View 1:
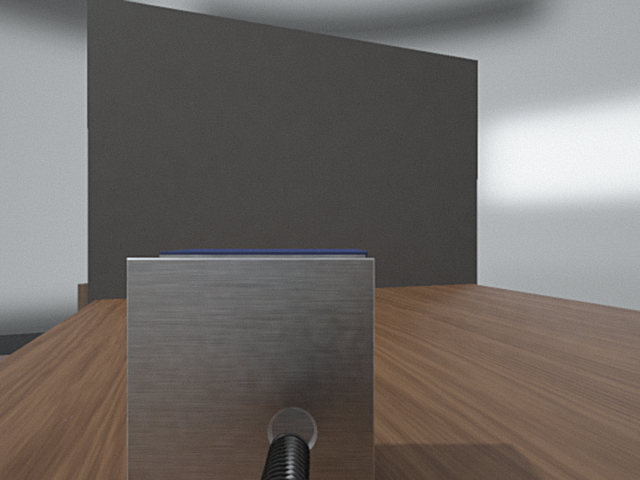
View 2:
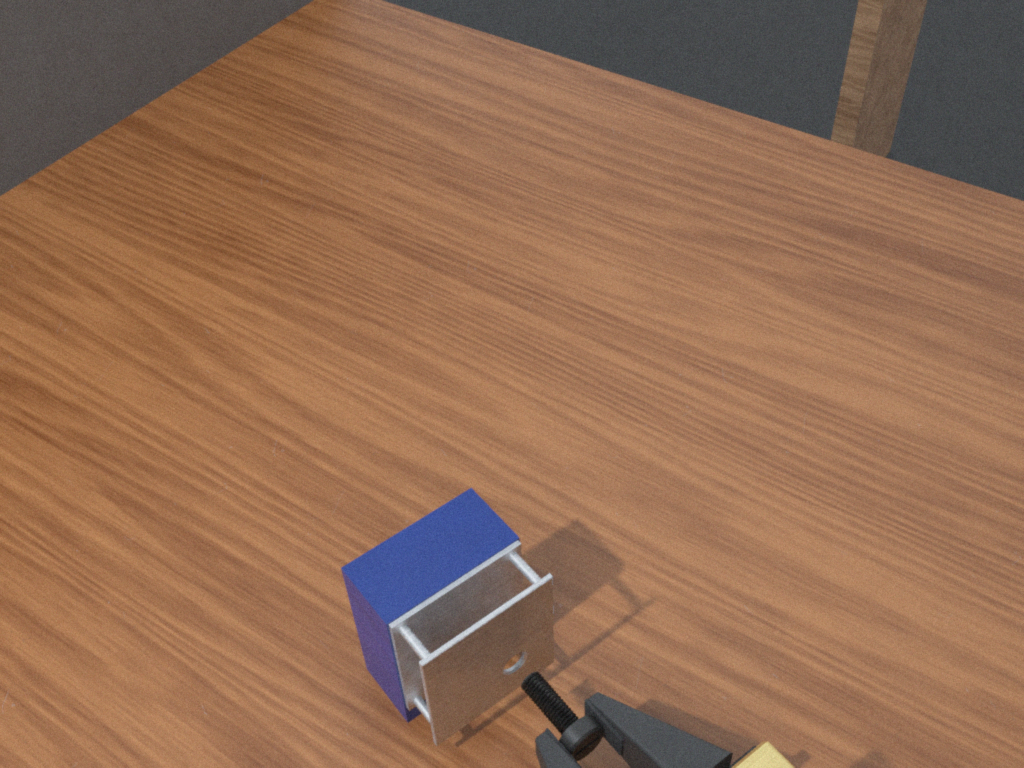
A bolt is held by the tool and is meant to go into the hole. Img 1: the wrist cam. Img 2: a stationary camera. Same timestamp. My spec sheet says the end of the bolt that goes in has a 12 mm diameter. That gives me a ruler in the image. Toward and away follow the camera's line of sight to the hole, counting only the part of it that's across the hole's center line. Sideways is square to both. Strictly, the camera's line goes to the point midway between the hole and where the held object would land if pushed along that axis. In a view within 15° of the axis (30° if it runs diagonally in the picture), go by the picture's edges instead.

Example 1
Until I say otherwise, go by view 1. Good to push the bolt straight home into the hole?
Yes. It's lined up and straight, so slide it straight in.
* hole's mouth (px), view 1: (292, 431)
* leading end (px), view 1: (289, 452)
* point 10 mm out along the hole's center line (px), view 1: (289, 449)
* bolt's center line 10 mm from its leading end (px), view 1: (286, 474)
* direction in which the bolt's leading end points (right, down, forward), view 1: [0.01, 0.00, 1.00]
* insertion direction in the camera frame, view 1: [0.00, 0.00, 1.00]
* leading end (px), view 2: (529, 679)
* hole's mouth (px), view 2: (515, 663)
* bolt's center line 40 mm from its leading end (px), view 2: (581, 739)
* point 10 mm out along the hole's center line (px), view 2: (527, 677)
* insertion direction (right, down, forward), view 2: [-0.61, -0.56, 0.57]
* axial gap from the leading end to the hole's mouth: 12 mm
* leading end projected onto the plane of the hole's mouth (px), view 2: (515, 663)
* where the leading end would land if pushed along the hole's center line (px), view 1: (292, 431)
